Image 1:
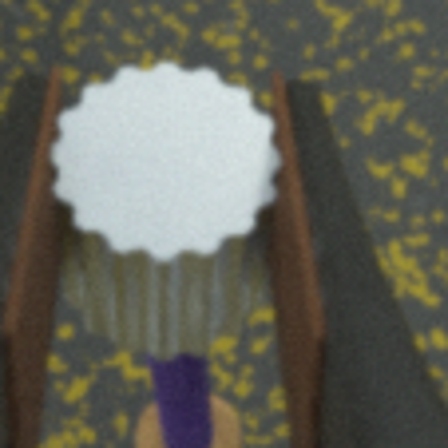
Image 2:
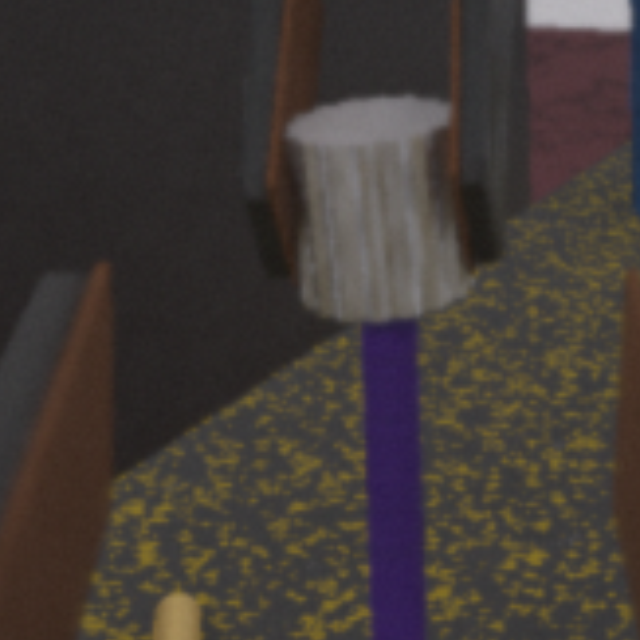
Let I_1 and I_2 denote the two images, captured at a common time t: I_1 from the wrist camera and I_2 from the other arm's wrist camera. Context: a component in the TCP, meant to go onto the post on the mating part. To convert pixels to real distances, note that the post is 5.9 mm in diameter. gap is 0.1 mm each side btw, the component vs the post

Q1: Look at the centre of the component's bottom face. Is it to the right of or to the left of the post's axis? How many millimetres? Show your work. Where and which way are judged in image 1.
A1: Bottom at (164, 268), post at (166, 284)
Gap along the axis ≈ 3.6 mm
Pushed straight on, it lands at (166, 285)
Its miss has a component of 0.4 px right
Scale that way ≈ 11.32 px/mm
Offset = 0.4 / 11.32 = 0.0 mm
Final answer: 0.0 mm

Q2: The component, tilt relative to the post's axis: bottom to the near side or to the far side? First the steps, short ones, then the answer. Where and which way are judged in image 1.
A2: Bottom at (164, 268)
10 mm back along its center line: (164, 211)
If it were straight, that would be at (157, 218)
The difference has a component of 6.6 px to the far side
At about 11.09 px/mm, that's 6.6 / 11.09 = 0.6 mm
Its back end leans asin(0.6 / 10) = 3° that way, so its bottom points to the near side
Final answer: Near side

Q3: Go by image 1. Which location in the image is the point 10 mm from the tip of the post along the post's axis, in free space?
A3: (159, 237)

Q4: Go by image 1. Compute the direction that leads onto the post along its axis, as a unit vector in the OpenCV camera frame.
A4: [-0.04, 0.64, 0.77]

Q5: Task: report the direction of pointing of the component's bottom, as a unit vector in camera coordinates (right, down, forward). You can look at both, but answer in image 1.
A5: [-0.10, 0.69, 0.72]

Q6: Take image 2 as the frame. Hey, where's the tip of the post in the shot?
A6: (389, 323)

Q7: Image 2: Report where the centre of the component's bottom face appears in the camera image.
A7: (387, 289)

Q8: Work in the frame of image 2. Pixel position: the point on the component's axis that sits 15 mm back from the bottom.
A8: (373, 151)

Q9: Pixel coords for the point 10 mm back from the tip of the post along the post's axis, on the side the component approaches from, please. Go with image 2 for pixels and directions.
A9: (386, 230)

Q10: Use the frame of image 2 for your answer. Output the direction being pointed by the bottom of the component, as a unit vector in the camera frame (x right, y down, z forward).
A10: [0.07, 0.98, 0.21]

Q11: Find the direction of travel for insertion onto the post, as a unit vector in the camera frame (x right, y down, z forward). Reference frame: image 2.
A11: [0.02, 0.99, 0.14]

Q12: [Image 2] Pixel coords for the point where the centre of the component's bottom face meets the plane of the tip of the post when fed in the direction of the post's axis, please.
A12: (388, 323)

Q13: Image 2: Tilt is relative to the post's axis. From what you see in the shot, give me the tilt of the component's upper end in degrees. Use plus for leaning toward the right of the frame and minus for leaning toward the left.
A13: -4°

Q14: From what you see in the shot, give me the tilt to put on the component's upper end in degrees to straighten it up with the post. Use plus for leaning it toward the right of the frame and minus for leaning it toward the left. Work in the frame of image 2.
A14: 4°
